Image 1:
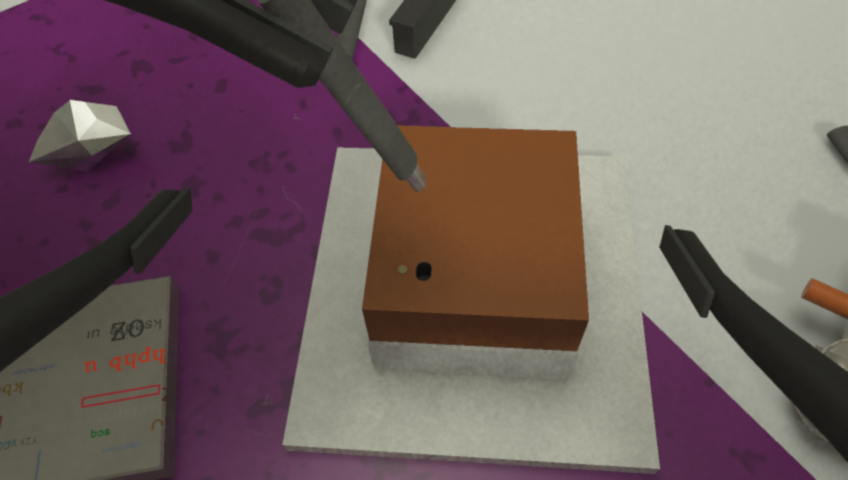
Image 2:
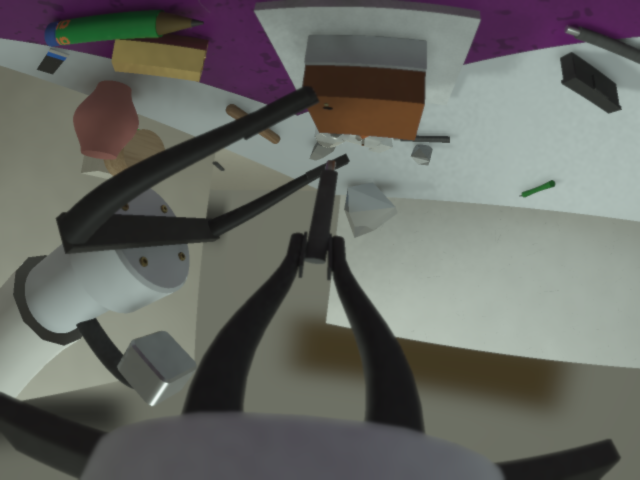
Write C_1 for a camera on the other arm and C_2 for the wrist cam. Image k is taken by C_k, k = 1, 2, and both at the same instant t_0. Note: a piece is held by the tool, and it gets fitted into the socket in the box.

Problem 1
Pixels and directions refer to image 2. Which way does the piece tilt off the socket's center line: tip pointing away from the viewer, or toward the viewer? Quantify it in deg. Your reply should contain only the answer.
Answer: away, 24°
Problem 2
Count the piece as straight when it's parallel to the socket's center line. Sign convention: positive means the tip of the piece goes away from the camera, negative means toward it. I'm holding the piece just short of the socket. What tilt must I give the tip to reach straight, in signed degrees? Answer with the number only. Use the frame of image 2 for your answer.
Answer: -24
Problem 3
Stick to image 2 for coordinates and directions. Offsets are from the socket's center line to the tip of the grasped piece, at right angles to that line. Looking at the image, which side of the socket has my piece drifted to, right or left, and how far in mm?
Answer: Right, 4.1 mm
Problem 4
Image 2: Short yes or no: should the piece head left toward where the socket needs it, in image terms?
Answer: Yes
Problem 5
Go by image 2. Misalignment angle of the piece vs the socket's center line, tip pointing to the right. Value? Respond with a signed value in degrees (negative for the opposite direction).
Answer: 3
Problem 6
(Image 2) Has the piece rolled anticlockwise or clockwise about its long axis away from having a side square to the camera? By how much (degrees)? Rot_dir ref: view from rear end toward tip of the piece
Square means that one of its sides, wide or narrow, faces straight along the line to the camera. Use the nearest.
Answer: Hard to tell from this view: somewhere between 26° clockwise and 23° anticlockwise. A closer look or another angle would help.
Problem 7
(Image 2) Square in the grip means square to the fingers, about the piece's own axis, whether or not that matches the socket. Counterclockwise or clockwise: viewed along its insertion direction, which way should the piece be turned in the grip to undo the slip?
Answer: It should be turned clockwise in the grip.
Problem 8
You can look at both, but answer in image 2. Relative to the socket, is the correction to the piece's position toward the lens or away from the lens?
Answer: Away from the lens
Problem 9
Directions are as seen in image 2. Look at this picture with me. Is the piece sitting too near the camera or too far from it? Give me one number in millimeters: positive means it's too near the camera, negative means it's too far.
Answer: +0.8 mm
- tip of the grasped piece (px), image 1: (420, 183)
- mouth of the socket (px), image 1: (423, 271)
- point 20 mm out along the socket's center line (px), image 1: (419, 217)
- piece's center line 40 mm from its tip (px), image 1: (297, 17)
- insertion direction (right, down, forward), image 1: [0.04, 0.54, 0.84]
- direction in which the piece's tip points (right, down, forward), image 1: [0.44, 0.53, 0.73]
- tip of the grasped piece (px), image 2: (331, 162)
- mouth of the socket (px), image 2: (327, 108)
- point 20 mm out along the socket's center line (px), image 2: (322, 150)
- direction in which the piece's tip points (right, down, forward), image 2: [0.15, -0.90, 0.40]
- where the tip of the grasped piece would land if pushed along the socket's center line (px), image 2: (337, 108)
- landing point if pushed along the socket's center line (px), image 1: (424, 254)
